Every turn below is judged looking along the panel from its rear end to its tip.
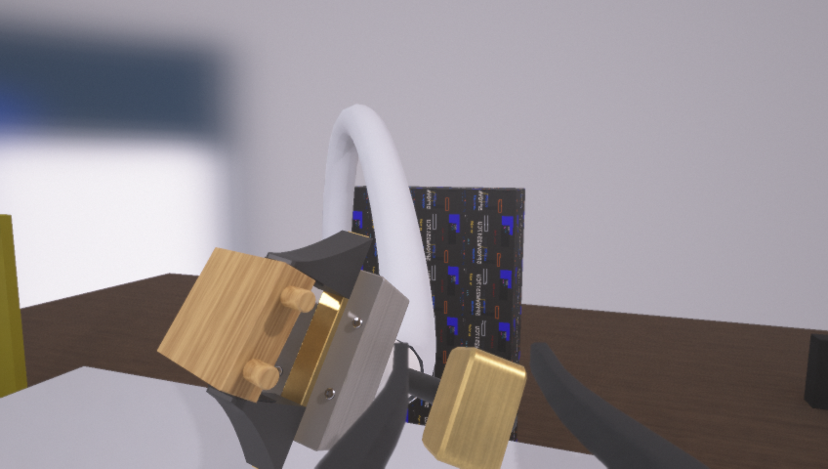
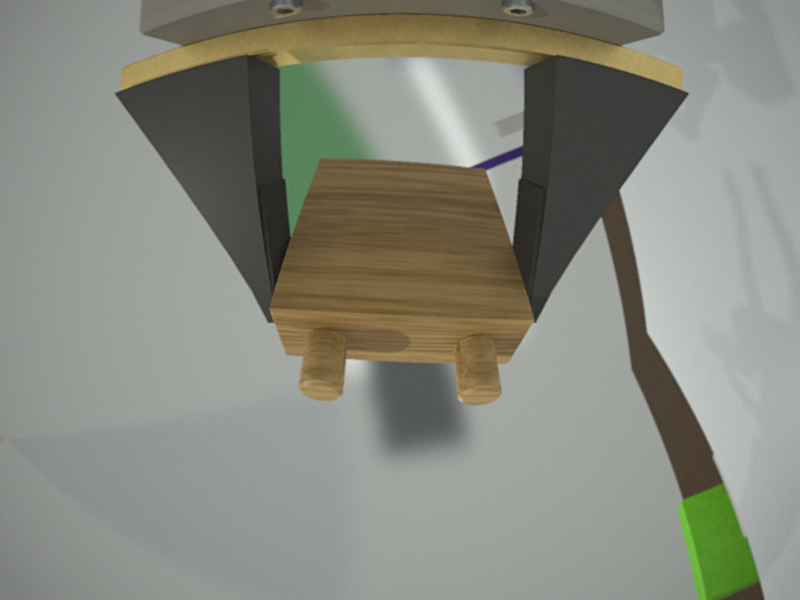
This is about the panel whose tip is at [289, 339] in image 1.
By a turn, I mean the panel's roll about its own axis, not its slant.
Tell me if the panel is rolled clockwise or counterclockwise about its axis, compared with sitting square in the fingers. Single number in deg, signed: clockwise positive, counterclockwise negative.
-4

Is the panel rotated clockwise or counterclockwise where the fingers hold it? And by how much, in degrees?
Counterclockwise, 4 deg
